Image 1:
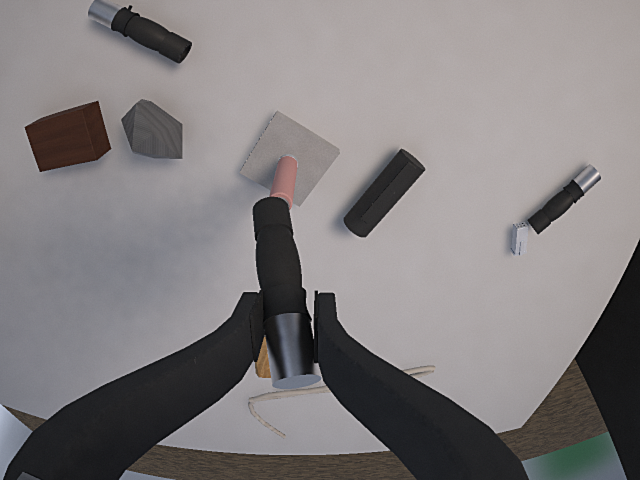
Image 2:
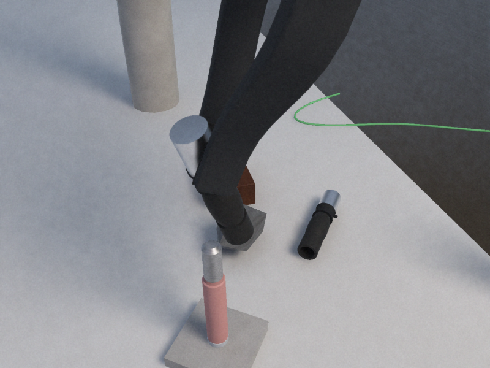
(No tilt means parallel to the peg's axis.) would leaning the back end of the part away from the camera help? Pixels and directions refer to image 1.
no
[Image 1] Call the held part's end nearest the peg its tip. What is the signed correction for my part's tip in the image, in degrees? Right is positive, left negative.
15°
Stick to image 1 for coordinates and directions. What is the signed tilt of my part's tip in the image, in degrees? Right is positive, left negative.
-15°
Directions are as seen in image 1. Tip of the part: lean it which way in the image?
Right
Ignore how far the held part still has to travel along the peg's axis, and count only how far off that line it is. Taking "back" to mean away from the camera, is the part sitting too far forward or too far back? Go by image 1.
too far forward
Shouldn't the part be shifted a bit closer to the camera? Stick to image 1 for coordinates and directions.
No
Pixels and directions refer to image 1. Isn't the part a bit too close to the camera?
Yes
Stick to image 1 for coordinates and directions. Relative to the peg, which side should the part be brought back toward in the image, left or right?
Right
